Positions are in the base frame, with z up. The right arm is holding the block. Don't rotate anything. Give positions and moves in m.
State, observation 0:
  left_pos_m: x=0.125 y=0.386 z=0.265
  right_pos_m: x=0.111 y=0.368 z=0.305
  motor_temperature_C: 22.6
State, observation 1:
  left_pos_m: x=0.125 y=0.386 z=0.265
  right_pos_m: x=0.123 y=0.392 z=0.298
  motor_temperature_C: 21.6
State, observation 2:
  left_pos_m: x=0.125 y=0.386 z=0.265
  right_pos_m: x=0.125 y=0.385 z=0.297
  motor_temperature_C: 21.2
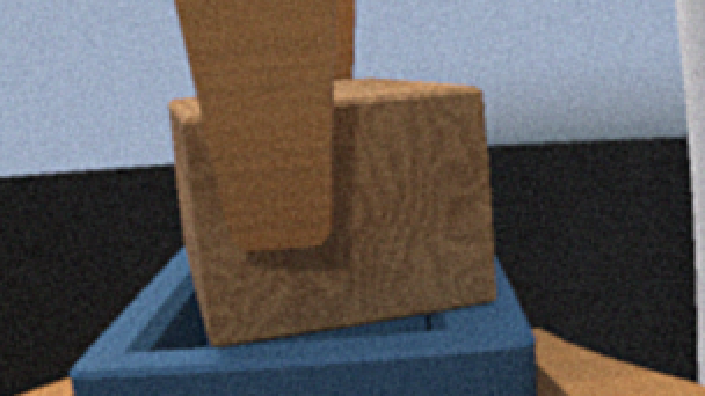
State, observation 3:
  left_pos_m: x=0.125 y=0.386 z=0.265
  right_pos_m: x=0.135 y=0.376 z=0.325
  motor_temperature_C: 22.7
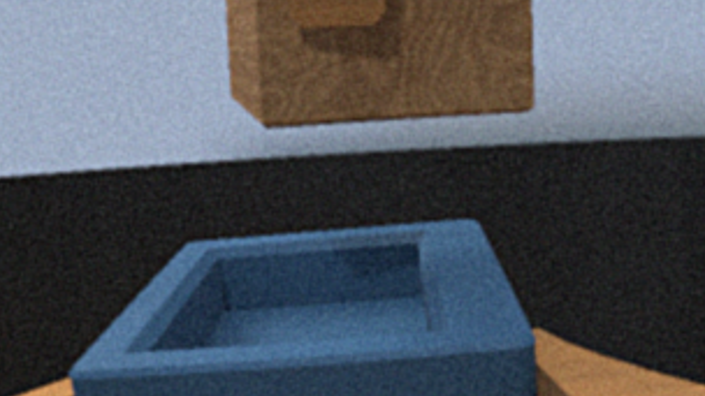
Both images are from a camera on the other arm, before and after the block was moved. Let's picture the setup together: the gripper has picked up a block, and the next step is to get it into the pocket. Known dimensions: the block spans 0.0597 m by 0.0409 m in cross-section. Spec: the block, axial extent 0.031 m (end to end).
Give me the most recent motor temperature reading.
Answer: 22.7 C
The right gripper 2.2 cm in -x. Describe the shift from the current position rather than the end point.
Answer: x=-0.022 y=0.000 z=0.000
